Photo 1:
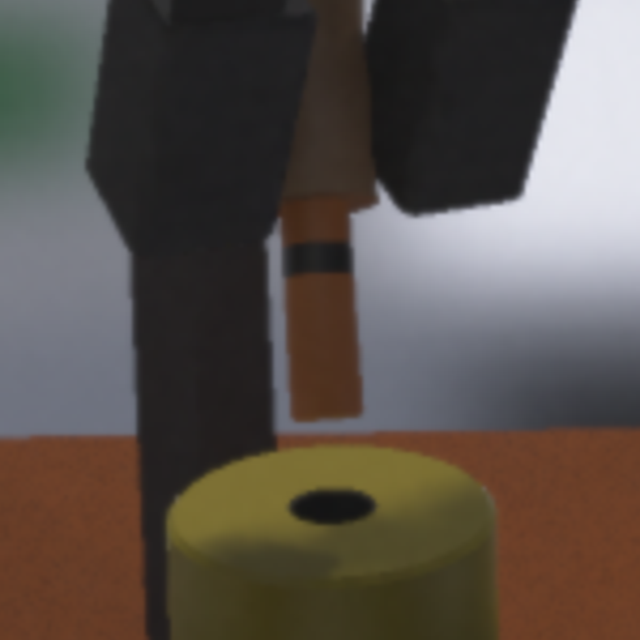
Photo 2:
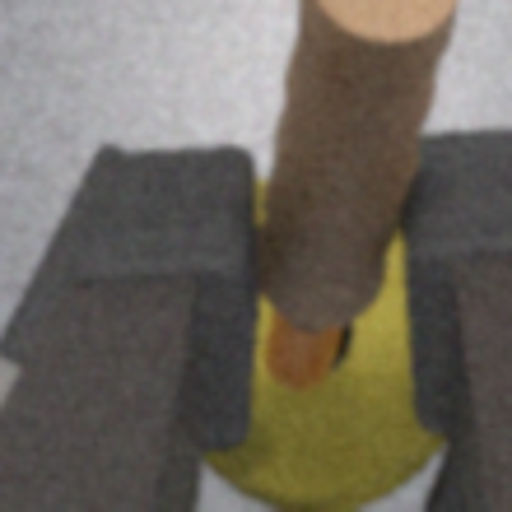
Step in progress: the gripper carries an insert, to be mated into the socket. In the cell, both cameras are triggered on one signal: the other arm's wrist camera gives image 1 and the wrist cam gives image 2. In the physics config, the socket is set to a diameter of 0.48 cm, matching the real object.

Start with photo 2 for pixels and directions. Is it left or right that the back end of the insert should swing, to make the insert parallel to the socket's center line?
Left

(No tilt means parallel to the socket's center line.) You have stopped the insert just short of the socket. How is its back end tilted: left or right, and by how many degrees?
Right, 7.2°

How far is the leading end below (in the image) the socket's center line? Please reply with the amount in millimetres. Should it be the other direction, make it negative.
1.4

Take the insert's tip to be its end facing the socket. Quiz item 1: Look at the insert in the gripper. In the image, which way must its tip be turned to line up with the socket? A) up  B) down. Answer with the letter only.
A
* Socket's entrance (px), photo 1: x=332, y=505
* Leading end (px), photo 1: x=327, y=418
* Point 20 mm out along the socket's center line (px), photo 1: x=324, y=166
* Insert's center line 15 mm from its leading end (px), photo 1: x=311, y=157
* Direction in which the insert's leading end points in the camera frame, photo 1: [0.07, 0.94, -0.32]
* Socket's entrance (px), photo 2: x=314, y=331
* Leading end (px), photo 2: x=297, y=356
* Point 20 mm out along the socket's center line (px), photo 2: x=303, y=327
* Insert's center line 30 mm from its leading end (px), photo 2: x=359, y=89
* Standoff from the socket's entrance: 5.9 mm
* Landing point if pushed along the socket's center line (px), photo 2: x=301, y=356
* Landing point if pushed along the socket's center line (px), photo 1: x=329, y=517
